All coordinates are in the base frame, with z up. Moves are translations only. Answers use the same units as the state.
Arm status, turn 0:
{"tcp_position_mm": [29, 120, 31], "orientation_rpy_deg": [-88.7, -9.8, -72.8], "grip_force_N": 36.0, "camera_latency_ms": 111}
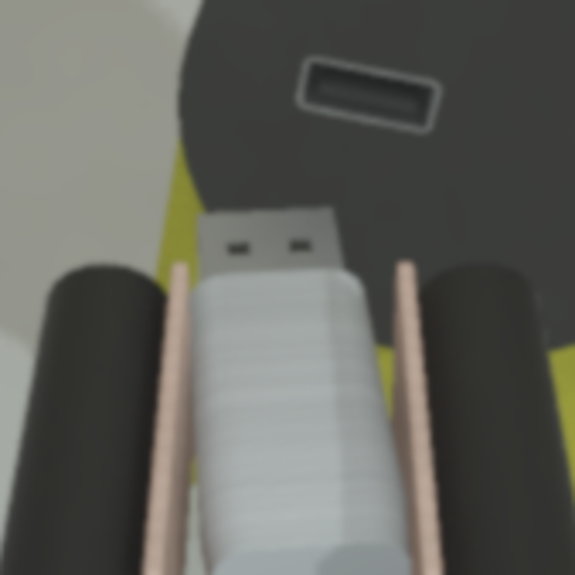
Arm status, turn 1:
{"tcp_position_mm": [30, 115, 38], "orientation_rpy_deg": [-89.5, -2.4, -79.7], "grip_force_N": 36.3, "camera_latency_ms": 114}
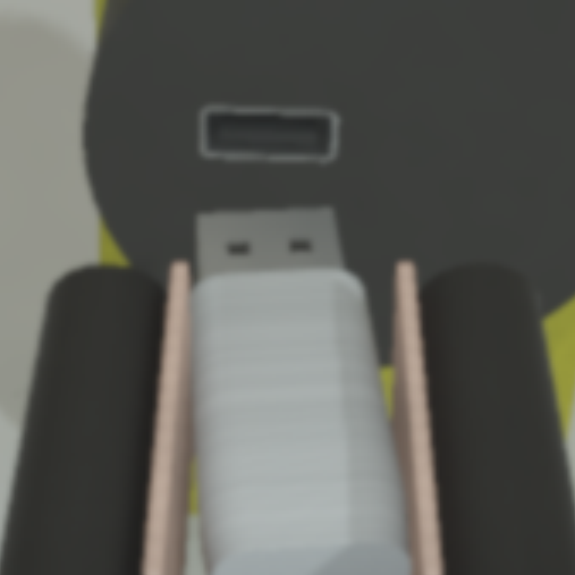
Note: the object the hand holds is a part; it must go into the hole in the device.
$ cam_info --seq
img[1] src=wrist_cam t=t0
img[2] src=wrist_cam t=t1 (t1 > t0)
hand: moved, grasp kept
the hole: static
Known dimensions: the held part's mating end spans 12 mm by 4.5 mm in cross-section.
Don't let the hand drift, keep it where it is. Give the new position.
[30, 115, 38]
